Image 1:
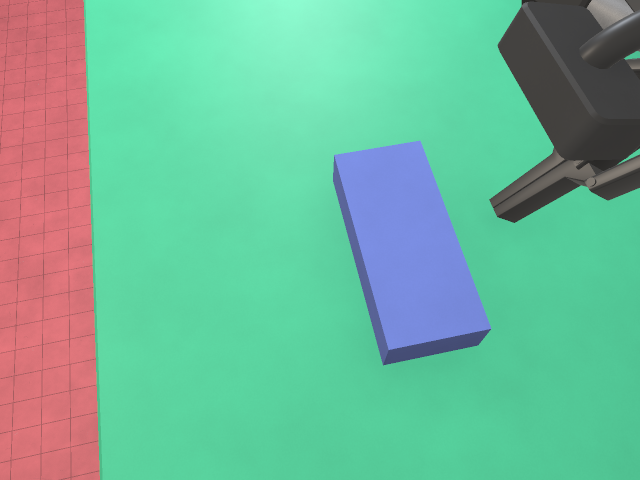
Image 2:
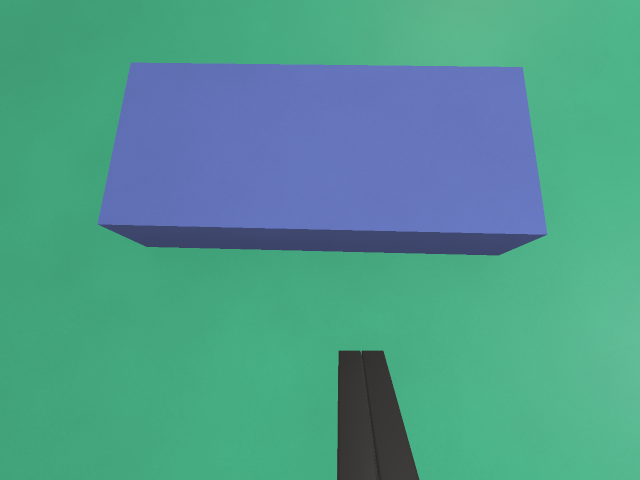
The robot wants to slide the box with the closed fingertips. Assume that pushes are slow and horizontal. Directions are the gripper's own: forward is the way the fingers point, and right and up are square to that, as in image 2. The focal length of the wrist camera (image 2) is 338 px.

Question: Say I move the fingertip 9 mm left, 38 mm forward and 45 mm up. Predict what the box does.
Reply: It slides along with almost no turn.

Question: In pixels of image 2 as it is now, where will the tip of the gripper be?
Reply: [328, 193]
